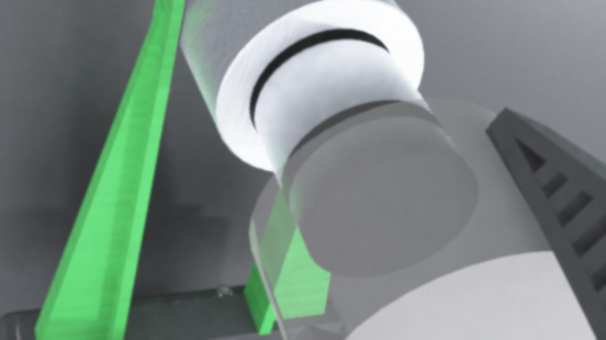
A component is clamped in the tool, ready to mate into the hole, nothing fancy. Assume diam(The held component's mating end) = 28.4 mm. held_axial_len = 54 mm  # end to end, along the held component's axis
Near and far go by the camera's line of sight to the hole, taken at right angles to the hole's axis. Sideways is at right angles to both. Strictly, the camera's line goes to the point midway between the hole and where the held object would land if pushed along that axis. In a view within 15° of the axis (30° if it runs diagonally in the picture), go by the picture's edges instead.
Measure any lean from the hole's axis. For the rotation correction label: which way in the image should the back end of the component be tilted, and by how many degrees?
Right, 3°
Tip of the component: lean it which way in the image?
Left
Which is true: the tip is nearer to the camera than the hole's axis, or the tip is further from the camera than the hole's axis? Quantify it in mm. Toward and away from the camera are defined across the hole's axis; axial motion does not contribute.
0.0 mm
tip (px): (326, 98)
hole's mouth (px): (322, 92)
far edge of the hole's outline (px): (350, 134)
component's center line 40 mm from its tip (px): (423, 275)
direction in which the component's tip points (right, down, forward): [-0.20, -0.59, 0.78]
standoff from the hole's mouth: 2.1 mm
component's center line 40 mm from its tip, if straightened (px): (436, 269)
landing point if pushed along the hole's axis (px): (322, 91)
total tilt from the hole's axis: 3°
